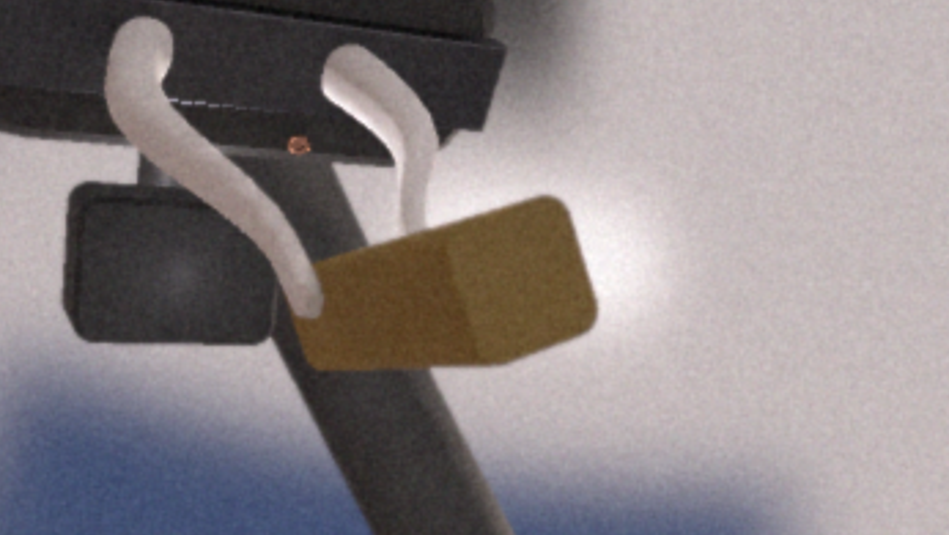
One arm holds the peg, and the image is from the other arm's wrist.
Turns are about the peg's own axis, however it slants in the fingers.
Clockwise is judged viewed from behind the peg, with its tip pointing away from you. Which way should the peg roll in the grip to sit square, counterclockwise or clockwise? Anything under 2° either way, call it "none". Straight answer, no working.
Counterclockwise
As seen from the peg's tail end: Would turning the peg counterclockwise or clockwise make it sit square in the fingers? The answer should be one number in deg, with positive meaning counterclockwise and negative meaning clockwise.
19
